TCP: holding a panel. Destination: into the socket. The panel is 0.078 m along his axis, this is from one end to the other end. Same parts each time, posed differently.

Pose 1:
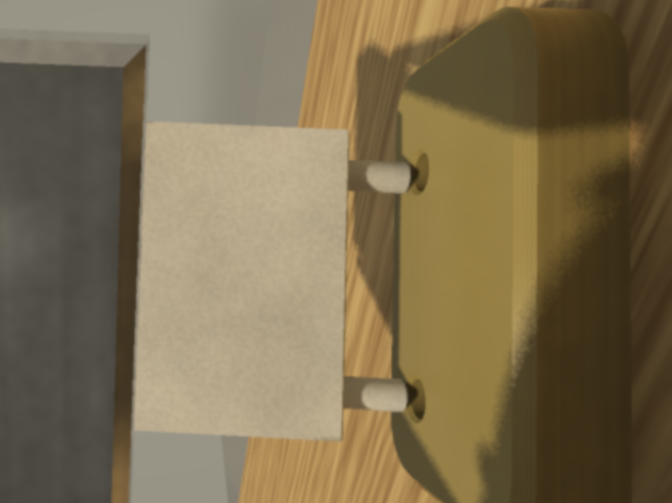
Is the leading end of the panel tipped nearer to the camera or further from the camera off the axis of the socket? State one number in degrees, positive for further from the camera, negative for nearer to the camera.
0
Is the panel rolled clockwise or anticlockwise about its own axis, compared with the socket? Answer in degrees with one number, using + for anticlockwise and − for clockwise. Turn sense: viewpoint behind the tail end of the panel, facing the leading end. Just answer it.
0
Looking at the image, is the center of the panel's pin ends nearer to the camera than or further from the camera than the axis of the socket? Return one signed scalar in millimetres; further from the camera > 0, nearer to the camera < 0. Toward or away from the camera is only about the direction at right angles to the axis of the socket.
+4.4
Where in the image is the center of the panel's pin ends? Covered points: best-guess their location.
(405, 285)

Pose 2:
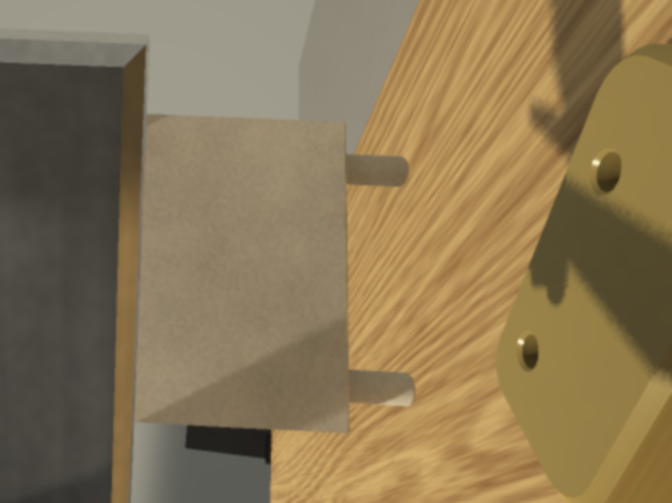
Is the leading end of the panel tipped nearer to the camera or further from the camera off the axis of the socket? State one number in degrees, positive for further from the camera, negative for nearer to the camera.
+5
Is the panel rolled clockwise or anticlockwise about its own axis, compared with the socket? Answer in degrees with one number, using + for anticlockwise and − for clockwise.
+39
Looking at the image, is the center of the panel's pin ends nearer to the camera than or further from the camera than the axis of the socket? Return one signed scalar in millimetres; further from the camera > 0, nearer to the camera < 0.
-5.5
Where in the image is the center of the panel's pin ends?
(406, 277)

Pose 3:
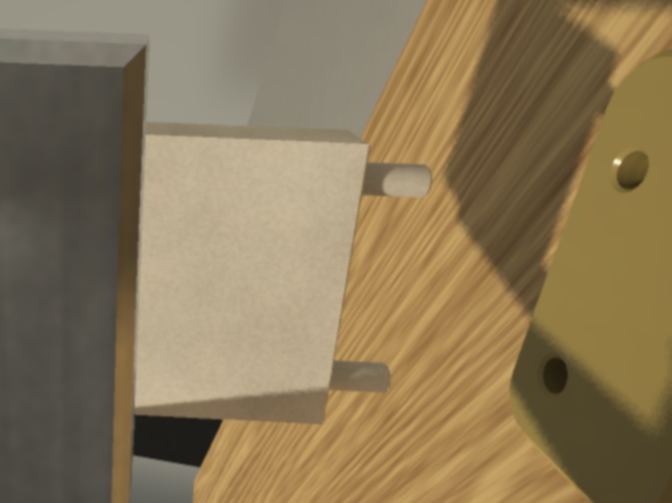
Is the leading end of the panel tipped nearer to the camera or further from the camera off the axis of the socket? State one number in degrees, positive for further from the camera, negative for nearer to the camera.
-1
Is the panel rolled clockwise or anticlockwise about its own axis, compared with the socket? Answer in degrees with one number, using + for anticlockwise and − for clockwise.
-6
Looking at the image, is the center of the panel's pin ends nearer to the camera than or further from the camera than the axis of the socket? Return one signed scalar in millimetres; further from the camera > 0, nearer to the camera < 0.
+1.3
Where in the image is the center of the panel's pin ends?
(405, 285)

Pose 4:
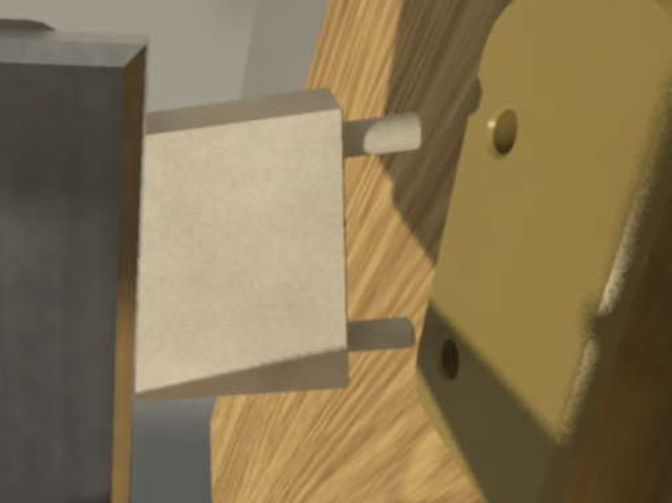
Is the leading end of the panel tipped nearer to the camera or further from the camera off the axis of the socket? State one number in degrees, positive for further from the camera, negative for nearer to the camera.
-8
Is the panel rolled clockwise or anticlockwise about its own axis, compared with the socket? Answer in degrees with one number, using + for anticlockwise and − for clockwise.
-8
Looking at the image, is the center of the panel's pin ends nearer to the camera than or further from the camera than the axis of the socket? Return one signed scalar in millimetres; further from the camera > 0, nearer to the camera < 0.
+5.2
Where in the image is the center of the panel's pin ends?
(415, 239)

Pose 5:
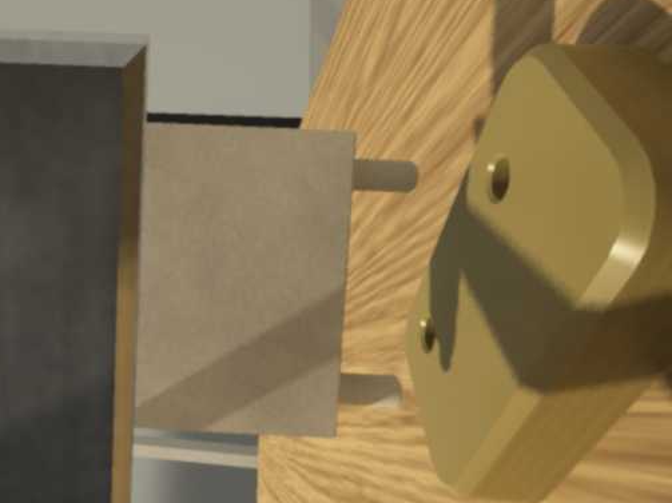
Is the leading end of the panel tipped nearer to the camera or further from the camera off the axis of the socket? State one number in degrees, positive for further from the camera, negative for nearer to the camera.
+5
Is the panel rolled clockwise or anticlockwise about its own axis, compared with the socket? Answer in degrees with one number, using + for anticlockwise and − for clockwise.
+38
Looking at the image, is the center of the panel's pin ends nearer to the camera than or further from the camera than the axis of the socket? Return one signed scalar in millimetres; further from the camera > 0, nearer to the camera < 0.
+0.4
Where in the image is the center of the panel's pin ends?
(405, 285)

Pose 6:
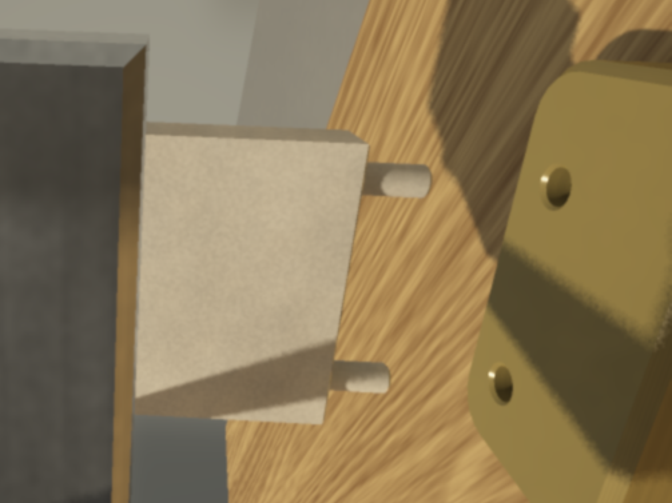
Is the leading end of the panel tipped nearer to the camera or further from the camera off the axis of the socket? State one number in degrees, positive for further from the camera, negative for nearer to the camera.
0
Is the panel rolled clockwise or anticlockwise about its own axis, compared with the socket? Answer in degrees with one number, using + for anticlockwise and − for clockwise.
0
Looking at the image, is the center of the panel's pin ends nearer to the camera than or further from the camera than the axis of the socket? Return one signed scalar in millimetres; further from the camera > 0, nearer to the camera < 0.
0.0
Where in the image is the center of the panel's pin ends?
(405, 285)
